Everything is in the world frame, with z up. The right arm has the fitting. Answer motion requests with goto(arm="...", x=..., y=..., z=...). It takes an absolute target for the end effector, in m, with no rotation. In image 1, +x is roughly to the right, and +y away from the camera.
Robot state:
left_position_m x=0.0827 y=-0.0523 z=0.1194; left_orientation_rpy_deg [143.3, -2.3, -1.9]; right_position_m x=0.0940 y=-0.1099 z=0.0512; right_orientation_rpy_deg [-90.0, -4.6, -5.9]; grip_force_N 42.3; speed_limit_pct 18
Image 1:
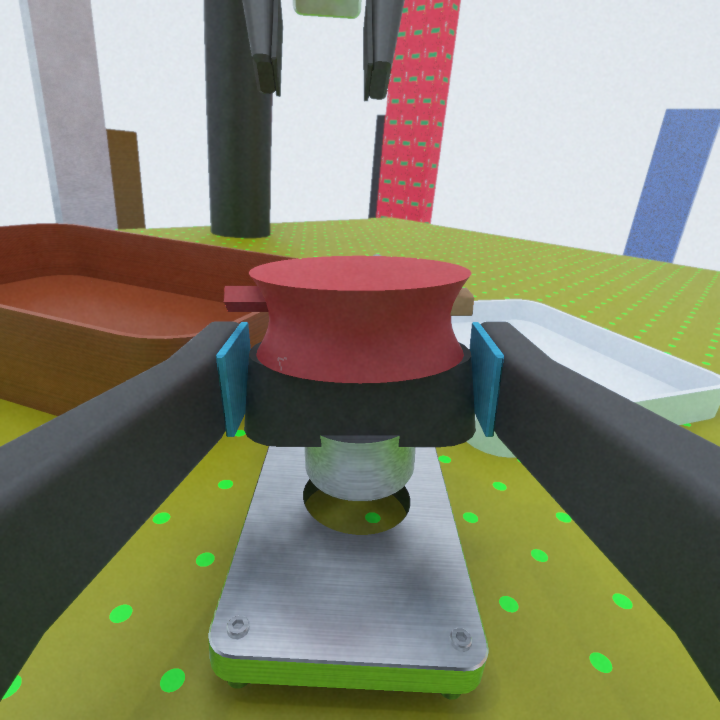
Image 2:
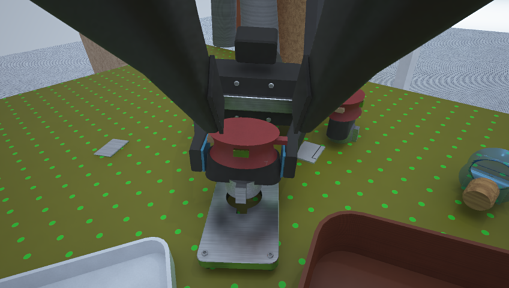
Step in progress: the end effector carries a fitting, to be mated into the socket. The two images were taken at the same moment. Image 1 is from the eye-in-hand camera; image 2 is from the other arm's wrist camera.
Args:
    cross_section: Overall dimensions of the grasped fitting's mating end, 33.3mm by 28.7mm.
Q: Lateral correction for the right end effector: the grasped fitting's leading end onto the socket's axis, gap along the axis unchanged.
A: goto(arm="right", x=0.0940, y=-0.1098, z=0.0512)
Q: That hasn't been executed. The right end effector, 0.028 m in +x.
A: goto(arm="right", x=0.1220, y=-0.1099, z=0.0512)
